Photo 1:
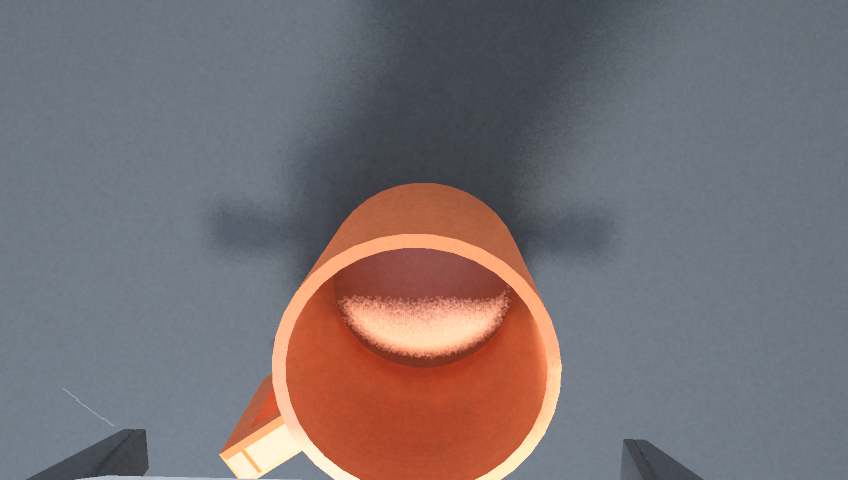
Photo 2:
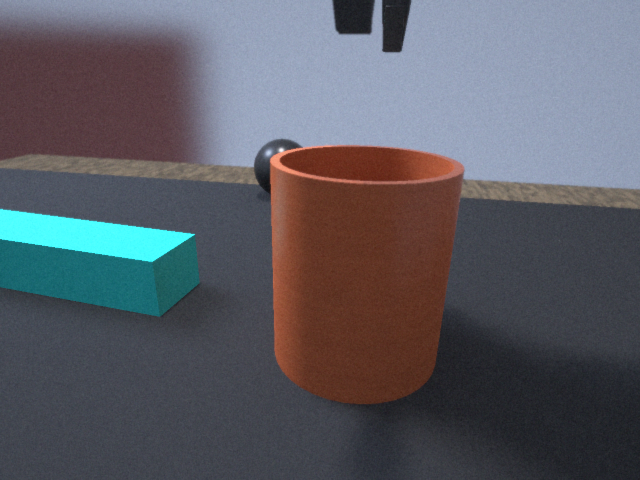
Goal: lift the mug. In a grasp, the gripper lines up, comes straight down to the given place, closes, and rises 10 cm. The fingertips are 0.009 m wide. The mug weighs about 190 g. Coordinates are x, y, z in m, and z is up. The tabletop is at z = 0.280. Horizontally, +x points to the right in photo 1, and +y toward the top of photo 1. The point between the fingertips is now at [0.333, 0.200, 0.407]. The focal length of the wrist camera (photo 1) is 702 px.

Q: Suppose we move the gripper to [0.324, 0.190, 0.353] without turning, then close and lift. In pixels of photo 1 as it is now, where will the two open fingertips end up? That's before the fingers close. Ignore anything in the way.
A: [199, 378] and [536, 384]

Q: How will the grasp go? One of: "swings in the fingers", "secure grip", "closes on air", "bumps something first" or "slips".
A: bumps something first

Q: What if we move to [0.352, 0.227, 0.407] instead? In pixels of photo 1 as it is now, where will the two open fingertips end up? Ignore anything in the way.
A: [234, 318] and [731, 327]

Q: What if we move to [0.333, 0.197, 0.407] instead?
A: [149, 462] and [620, 472]

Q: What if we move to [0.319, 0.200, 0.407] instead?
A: [78, 447] and [549, 457]
